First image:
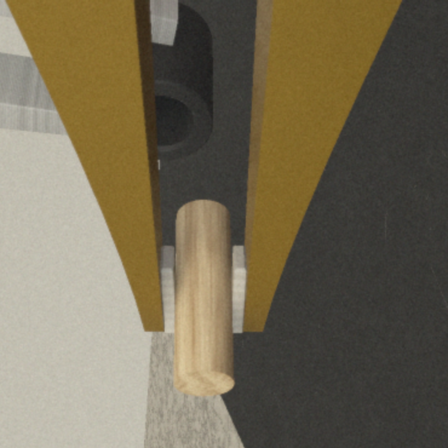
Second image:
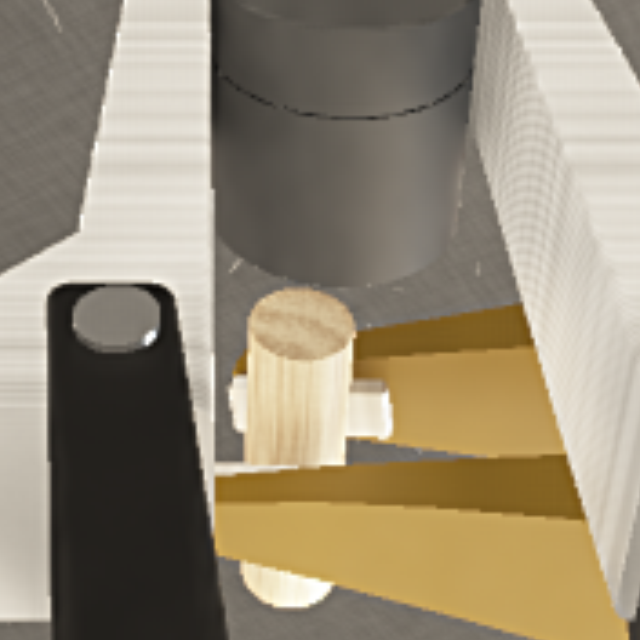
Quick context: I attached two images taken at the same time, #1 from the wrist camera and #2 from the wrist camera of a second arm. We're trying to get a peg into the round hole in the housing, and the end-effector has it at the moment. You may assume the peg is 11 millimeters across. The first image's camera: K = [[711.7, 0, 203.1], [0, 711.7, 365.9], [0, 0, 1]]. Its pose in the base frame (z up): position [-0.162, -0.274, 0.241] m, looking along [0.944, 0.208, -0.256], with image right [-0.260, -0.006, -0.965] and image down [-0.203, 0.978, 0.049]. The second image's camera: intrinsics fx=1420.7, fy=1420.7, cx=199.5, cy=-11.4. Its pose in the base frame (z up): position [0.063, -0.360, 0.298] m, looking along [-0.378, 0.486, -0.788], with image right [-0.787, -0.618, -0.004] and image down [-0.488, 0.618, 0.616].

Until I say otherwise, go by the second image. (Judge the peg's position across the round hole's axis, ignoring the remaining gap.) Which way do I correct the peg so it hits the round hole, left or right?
right
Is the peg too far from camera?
Yes
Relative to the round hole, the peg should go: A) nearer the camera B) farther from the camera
A
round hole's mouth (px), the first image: [160, 124]
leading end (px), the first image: [203, 217]
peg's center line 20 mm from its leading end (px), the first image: [203, 301]
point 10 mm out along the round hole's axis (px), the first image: [159, 159]
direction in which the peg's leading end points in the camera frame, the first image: [0.00, -0.89, 0.45]
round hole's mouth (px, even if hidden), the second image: [331, 208]
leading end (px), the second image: [301, 323]
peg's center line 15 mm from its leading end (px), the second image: [295, 427]
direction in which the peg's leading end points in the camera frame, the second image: [0.01, -0.87, -0.49]
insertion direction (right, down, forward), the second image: [0.00, -0.88, -0.48]
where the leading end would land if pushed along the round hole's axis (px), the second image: [309, 147]
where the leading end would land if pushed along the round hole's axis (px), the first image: [203, 136]
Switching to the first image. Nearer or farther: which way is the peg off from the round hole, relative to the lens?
Farther
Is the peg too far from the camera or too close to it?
Too far from the camera, by 3.0 mm.
